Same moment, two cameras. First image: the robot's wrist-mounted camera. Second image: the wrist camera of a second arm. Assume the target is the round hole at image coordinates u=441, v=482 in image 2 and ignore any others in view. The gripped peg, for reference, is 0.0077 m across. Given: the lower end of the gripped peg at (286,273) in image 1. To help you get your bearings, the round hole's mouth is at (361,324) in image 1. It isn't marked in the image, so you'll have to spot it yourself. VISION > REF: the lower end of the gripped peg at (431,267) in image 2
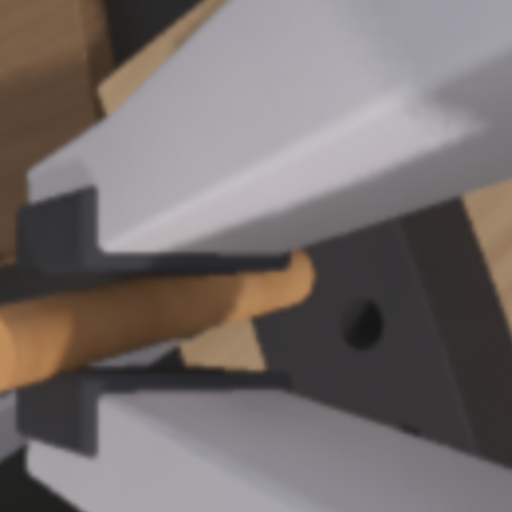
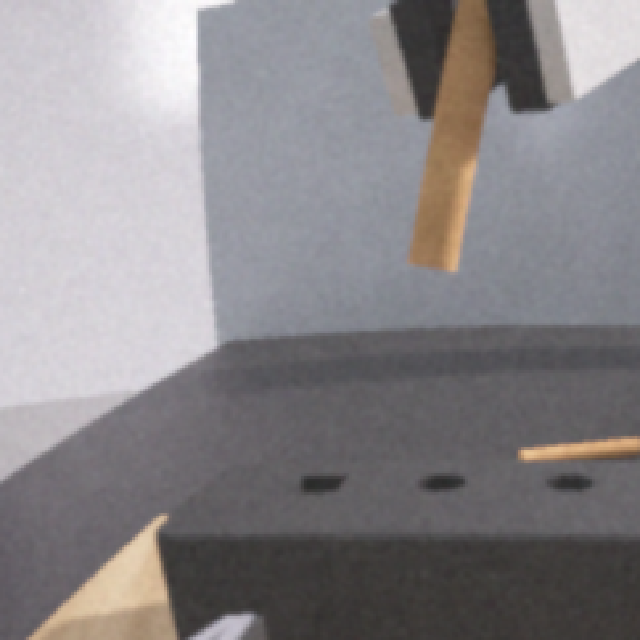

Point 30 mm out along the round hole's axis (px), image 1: (234,325)
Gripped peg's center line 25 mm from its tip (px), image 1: (176,302)
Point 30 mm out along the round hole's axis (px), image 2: (431,287)
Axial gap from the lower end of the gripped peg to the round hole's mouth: 31.9 mm
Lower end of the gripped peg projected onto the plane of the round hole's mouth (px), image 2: (440,458)
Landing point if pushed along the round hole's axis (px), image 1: (419,278)

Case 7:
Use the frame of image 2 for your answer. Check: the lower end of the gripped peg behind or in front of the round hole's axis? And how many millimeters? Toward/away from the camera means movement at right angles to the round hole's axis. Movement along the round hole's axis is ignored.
Behind, 12.2 mm

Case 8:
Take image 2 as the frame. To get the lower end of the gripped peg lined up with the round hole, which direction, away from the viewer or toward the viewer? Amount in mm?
Toward, 12.2 mm

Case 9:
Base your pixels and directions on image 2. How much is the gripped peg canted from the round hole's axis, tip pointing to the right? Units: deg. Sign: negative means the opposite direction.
-12

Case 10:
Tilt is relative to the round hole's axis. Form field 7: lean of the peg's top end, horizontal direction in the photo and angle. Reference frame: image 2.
Right, 12°

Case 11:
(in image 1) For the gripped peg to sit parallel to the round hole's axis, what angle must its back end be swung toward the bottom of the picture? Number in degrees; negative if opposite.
-9

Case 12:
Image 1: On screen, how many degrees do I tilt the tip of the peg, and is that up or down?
9°, down
